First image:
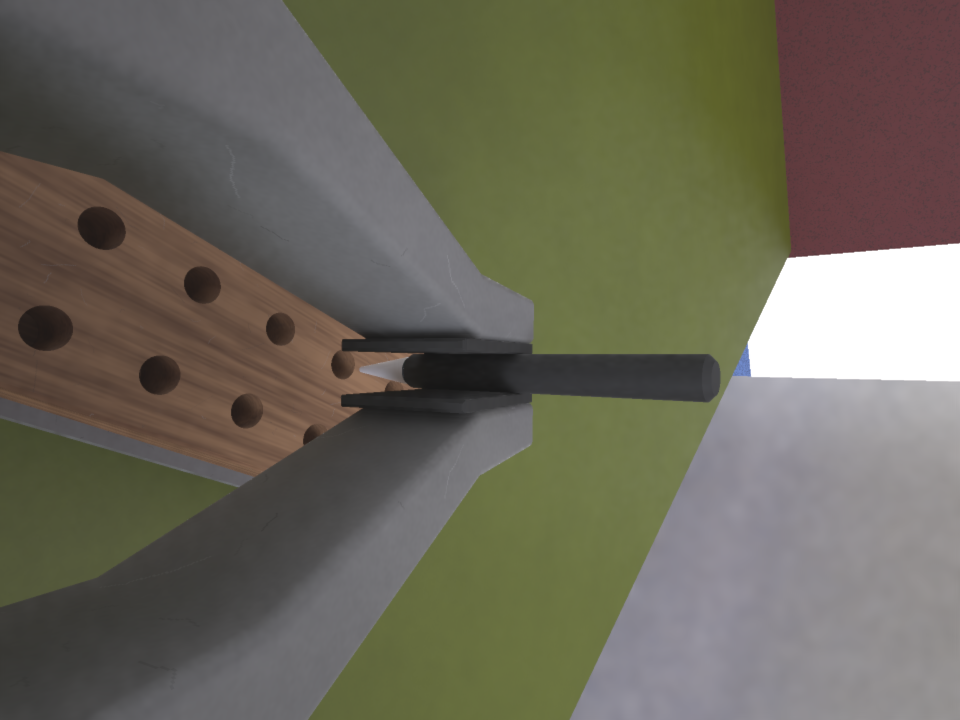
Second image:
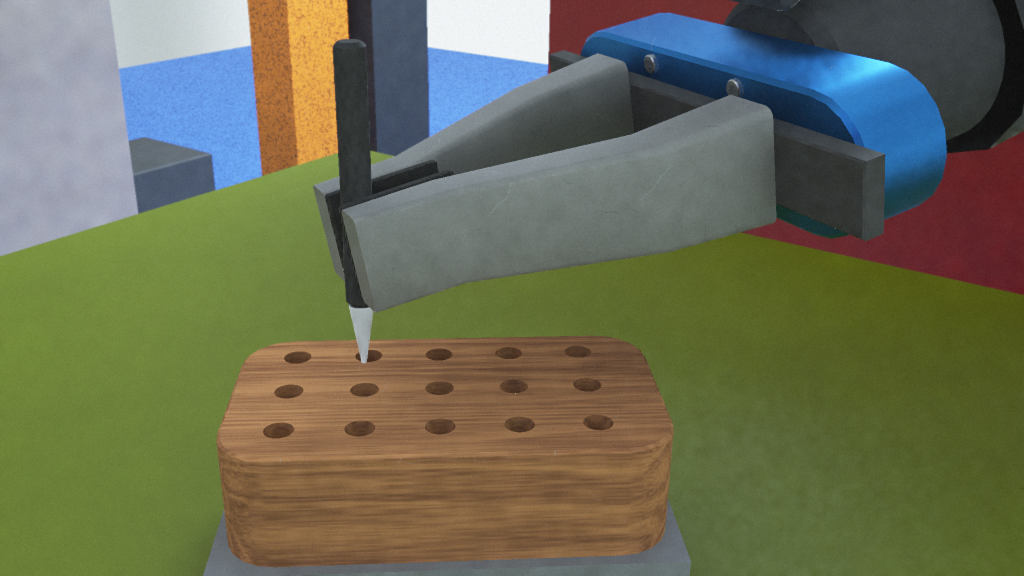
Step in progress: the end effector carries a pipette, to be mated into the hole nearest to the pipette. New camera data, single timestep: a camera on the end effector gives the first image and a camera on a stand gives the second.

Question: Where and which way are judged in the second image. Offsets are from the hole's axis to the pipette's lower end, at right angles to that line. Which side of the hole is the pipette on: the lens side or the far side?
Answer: the far side
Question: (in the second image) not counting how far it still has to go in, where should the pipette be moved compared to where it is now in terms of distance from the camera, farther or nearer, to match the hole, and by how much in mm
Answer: nearer, 1.1 mm
